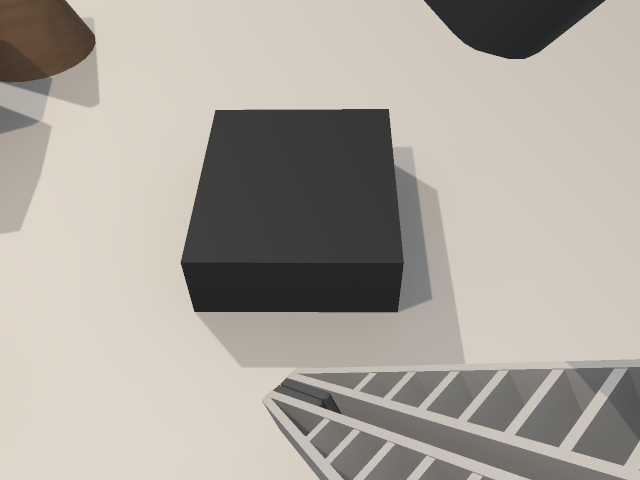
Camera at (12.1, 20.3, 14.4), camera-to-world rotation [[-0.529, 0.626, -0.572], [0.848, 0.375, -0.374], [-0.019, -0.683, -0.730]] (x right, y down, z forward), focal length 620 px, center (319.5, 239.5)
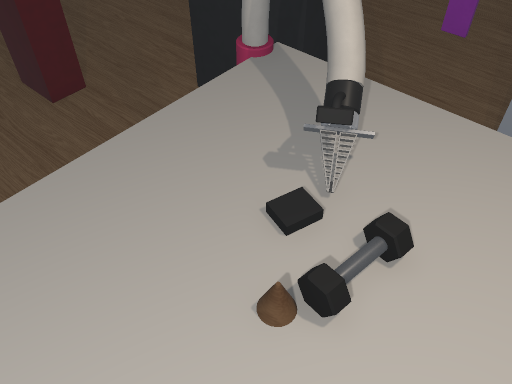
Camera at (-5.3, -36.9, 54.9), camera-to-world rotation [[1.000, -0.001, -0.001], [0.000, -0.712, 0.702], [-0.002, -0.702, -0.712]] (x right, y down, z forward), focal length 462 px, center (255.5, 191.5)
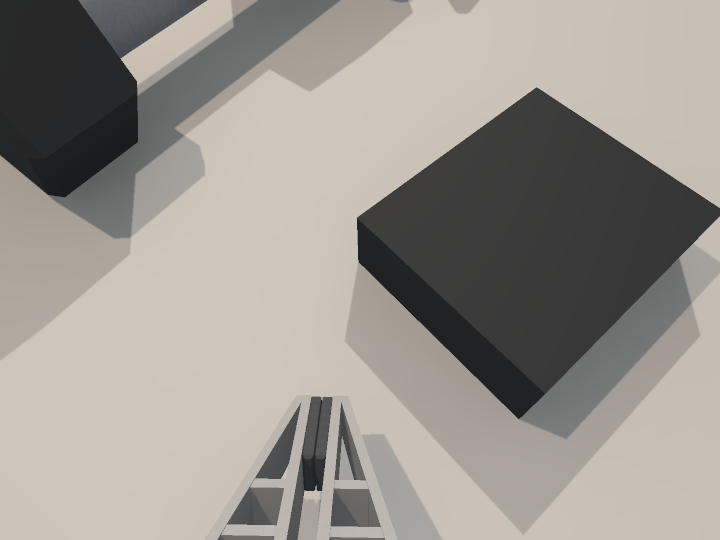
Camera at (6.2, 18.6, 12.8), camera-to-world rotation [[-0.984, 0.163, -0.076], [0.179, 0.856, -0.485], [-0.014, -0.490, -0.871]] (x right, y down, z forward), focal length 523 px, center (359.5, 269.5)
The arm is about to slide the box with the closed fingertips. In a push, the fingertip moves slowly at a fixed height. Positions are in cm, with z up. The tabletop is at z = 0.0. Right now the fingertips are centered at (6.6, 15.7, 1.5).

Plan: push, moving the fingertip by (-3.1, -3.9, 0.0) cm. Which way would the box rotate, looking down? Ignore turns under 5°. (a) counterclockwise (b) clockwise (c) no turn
b

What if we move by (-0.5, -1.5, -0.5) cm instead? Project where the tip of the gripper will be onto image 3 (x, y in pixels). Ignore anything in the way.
(335, 351)

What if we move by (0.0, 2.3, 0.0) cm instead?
(340, 530)

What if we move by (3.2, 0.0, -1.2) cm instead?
(188, 451)
